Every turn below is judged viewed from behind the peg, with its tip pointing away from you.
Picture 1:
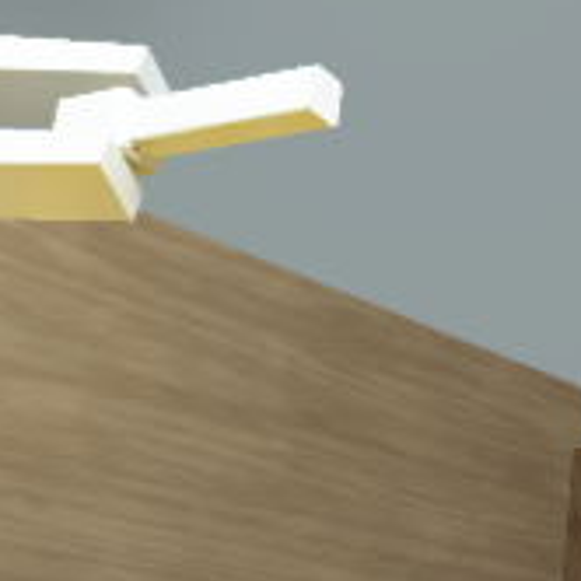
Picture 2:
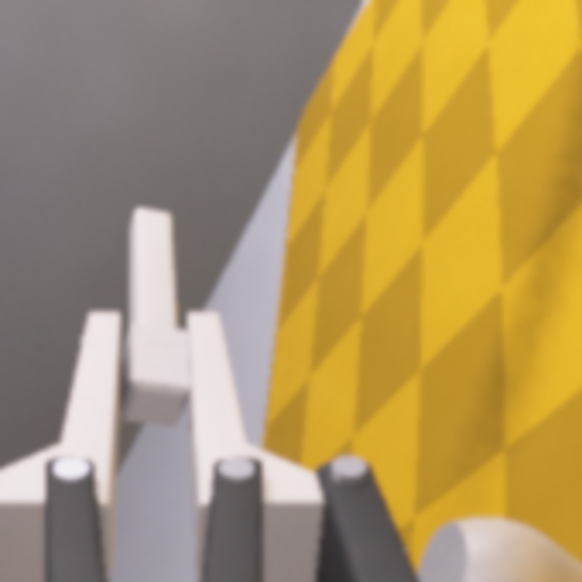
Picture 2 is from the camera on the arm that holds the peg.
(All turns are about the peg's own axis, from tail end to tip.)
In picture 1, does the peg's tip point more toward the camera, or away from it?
toward
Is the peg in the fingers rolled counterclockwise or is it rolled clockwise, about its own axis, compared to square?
clockwise
